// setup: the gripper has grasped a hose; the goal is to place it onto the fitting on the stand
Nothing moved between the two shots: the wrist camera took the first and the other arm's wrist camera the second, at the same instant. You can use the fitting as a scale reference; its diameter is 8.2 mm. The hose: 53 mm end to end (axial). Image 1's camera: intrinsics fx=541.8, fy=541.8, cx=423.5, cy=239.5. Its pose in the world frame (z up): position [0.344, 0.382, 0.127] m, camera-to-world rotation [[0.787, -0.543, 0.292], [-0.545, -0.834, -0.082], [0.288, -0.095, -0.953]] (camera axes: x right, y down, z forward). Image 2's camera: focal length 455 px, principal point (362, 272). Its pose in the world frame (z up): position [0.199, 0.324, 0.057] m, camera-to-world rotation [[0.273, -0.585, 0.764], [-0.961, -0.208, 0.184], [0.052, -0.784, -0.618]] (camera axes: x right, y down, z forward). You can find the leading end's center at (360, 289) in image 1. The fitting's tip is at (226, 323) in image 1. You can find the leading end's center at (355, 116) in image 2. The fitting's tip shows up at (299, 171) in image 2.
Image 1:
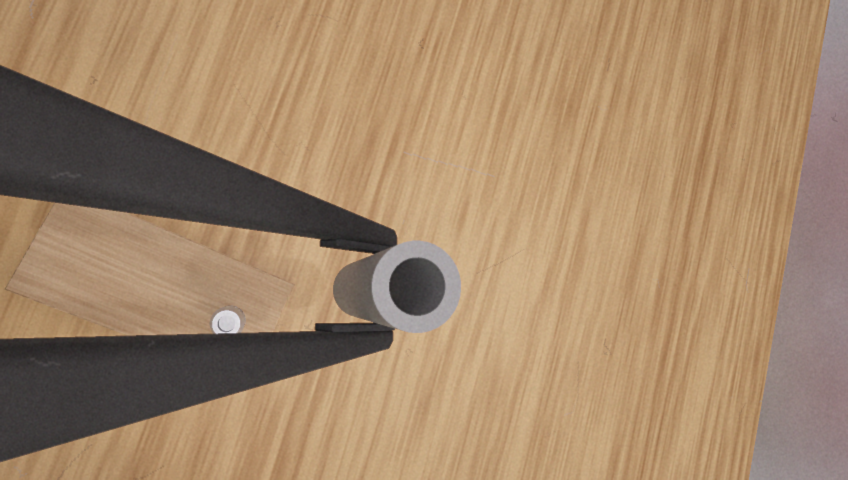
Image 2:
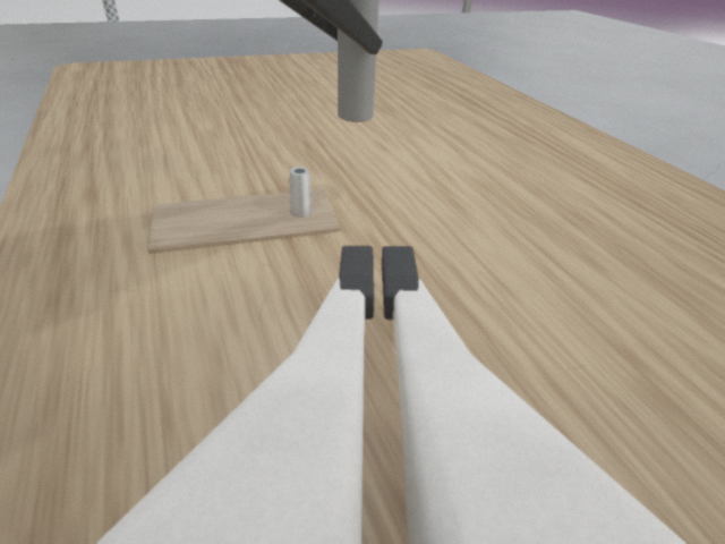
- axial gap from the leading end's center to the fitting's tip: 10.8 mm

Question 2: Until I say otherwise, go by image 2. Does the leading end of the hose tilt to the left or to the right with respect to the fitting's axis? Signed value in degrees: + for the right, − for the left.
+1.0
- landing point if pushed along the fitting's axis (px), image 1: (353, 289)
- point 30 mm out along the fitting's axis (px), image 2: (296, 79)

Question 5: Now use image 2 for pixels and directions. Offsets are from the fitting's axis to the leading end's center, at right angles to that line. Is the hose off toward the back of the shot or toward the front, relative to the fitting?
Toward the back

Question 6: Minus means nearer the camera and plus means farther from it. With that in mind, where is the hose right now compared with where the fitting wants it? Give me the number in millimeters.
+24.9 mm
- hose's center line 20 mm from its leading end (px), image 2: (357, 59)
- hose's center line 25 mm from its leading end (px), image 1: (380, 288)
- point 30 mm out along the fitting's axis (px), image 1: (216, 332)
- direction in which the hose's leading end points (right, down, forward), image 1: [-0.27, 0.09, 0.96]
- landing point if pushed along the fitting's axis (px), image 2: (354, 143)
